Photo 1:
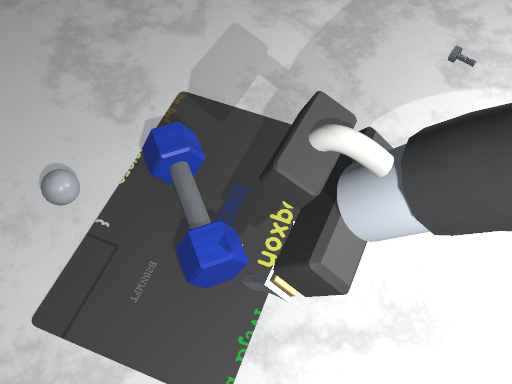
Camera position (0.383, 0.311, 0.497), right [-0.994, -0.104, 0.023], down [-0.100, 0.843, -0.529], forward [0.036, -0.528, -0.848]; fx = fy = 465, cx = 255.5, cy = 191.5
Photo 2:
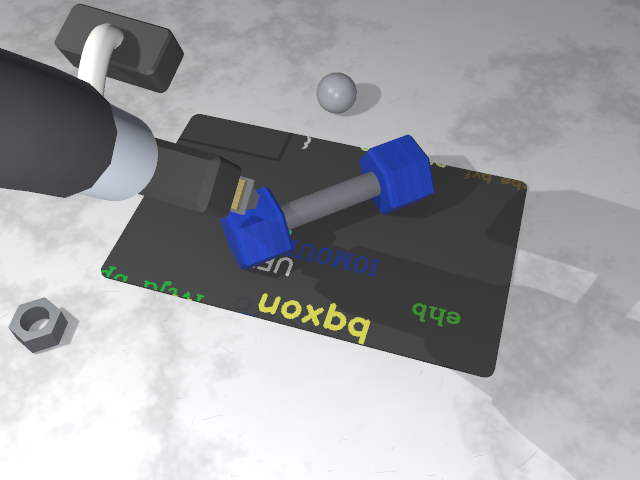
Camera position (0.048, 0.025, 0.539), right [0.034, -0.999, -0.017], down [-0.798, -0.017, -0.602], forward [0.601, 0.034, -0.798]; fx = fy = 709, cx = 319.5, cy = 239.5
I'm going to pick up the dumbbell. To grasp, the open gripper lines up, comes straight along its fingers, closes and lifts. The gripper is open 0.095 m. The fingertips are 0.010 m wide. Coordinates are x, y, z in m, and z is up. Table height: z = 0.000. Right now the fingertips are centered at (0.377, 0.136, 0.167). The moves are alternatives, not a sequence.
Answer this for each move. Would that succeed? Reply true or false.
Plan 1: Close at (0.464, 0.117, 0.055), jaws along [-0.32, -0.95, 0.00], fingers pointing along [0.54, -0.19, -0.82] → false
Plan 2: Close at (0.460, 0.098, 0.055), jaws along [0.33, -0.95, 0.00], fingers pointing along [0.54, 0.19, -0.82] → false
